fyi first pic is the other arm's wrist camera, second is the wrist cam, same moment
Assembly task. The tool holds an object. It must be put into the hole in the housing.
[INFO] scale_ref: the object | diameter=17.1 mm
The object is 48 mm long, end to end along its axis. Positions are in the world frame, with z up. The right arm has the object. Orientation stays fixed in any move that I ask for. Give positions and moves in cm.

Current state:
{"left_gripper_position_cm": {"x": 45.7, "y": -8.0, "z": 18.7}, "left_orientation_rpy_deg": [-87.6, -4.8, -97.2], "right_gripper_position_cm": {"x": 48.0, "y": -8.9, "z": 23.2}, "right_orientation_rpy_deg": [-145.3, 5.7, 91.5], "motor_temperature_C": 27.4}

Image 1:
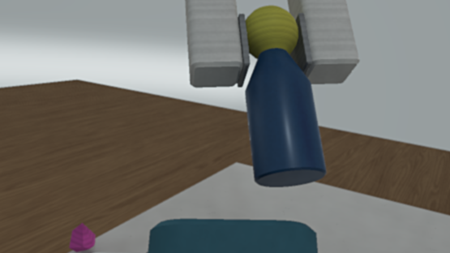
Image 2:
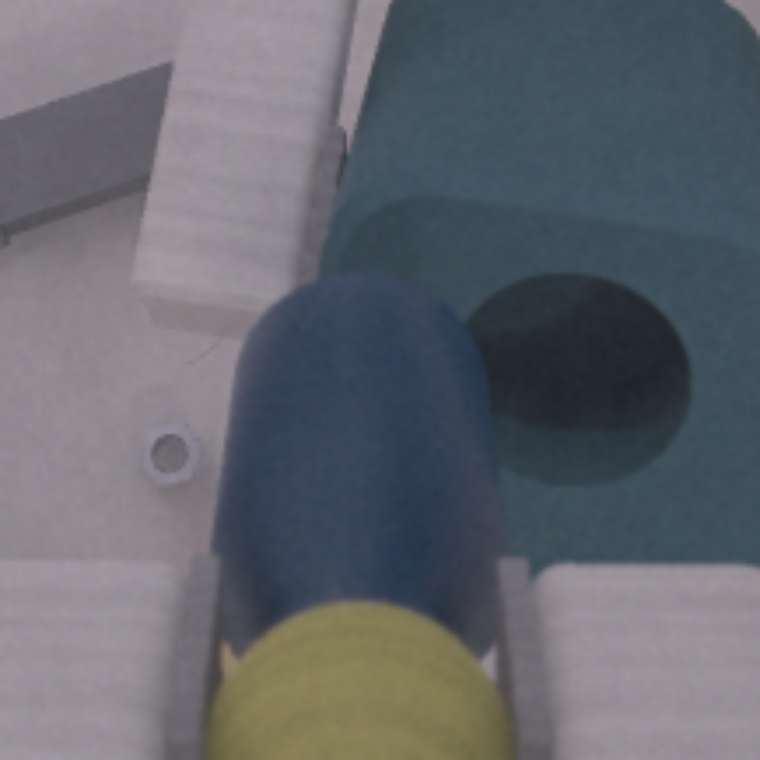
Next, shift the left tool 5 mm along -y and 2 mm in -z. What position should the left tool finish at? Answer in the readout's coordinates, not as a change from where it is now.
{"x": 45.7, "y": -8.5, "z": 18.5}
